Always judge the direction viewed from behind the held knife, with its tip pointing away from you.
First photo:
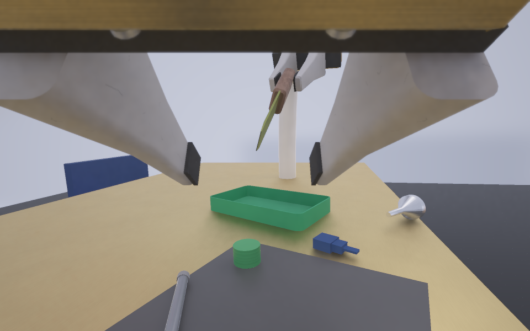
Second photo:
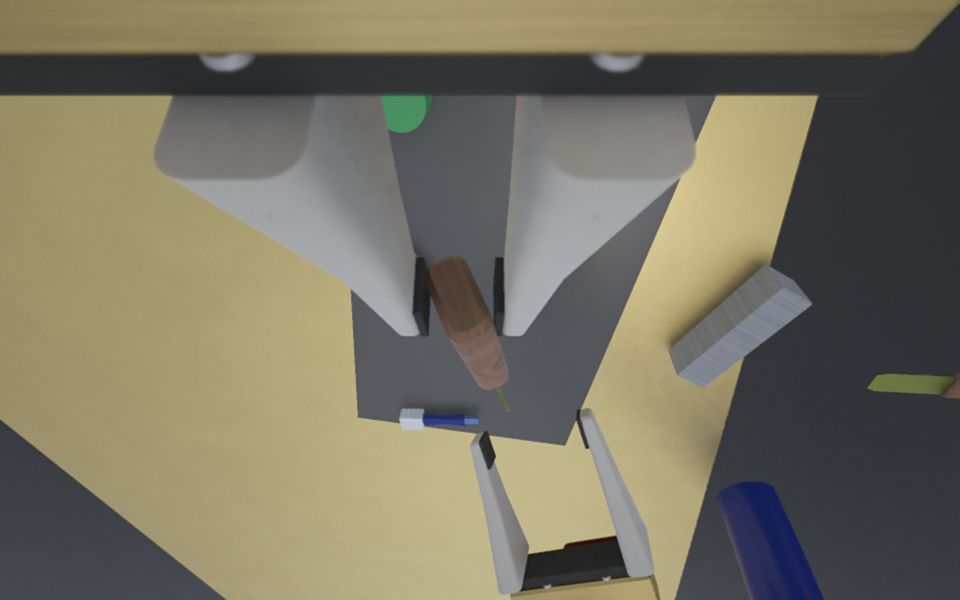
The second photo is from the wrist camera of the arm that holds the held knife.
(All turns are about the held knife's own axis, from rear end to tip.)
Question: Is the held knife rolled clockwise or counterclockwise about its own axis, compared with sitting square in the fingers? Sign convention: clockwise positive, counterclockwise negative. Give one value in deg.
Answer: -23
